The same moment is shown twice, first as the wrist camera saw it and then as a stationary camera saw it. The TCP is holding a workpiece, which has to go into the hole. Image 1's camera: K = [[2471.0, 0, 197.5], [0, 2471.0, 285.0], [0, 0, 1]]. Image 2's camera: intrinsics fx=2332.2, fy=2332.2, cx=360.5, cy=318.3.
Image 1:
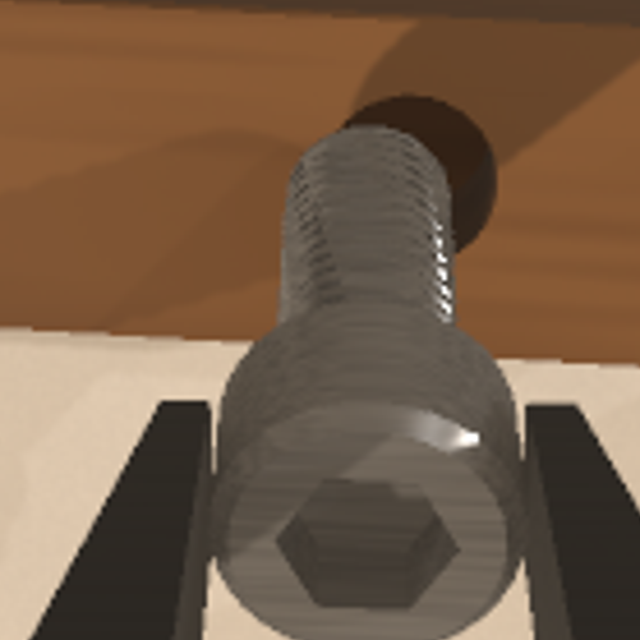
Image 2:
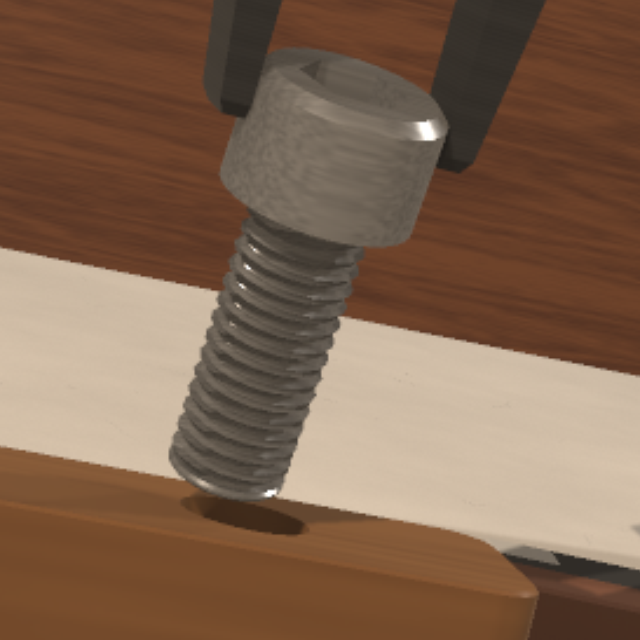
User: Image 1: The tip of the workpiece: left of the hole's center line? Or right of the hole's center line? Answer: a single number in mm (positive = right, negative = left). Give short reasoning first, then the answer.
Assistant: Tip at (367, 194), hole at (409, 182)
Gap along the axis ≈ 3.9 mm
Pushed straight in, it lands at (368, 182)
Its miss has a component of 40.5 px left
Scale that way ≈ 13.64 px/mm
Offset = 40.5 / 13.64 = 3.0 mm
So: -3.0

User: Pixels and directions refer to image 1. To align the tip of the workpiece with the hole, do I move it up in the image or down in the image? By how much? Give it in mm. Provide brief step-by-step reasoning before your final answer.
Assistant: Tip at (367, 194), hole at (409, 182)
Gap along the axis ≈ 3.9 mm
Pushed straight in, it lands at (368, 182)
Its miss has a component of 1.0 px down in the image
Scale that way ≈ 13.27 px/mm
Offset = 1.0 / 13.27 = 0.1 mm
So: 0.1 mm up

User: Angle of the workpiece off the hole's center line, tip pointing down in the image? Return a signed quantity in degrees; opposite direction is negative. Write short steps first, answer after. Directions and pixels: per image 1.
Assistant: Tip at (367, 194)
30 mm back along its center line: (367, 435)
If it were straight, that would be at (356, 307)
The difference has a component of 133.8 px down in the image
At about 15.64 px/mm, that's 133.8 / 15.64 = 8.6 mm
Its tail end leans asin(8.6 / 30) = 17° that way, so its tip points up in the image
So: -17

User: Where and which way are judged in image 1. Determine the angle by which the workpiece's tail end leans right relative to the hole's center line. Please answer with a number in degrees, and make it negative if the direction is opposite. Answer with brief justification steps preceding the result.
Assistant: Tip at (367, 194)
30 mm back along its center line: (367, 435)
If it were straight, that would be at (356, 307)
The difference has a component of 12.7 px right
At about 16.4 px/mm, that's 12.7 / 16.4 = 0.8 mm
Its tail end leans asin(0.8 / 30) = 2° that way, so its tip points left
So: 2
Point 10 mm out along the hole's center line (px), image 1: (408, 214)
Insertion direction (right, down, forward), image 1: [0.09, -0.26, 0.96]
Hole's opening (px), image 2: (244, 515)
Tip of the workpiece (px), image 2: (224, 472)
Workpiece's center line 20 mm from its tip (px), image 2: (286, 289)
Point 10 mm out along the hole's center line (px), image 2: (267, 416)
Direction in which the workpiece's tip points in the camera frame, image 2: [-0.31, 0.88, 0.37]
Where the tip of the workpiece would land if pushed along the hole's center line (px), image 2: (215, 510)

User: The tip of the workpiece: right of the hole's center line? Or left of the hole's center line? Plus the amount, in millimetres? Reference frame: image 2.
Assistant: 2.9 mm left

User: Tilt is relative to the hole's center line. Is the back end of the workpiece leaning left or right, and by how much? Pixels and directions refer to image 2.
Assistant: Right, 5°

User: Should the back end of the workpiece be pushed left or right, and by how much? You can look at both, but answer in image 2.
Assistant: Left, 5°
